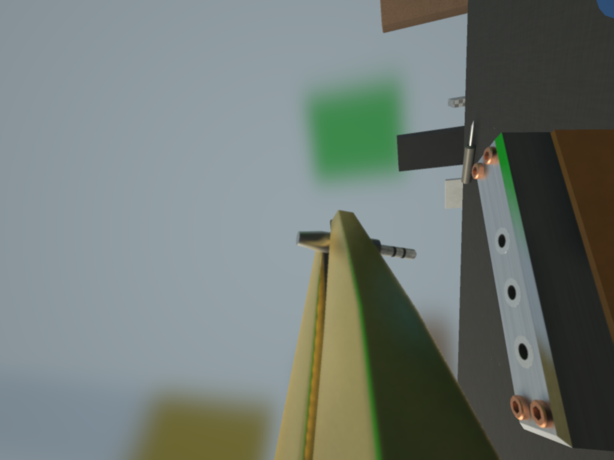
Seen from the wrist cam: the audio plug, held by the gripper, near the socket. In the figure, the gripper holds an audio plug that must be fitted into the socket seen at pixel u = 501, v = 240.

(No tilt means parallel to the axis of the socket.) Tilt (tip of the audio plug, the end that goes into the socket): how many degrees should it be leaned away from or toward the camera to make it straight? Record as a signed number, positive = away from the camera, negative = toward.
-20°
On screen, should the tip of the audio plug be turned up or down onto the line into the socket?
up
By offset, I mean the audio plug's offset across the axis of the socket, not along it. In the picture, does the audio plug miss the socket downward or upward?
It misses downward in the picture.
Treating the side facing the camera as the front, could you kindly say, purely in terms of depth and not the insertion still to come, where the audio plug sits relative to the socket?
Behind it
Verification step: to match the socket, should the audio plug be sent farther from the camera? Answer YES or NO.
NO
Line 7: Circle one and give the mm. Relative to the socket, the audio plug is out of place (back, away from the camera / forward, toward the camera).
Back, away from the camera, 8.8 mm
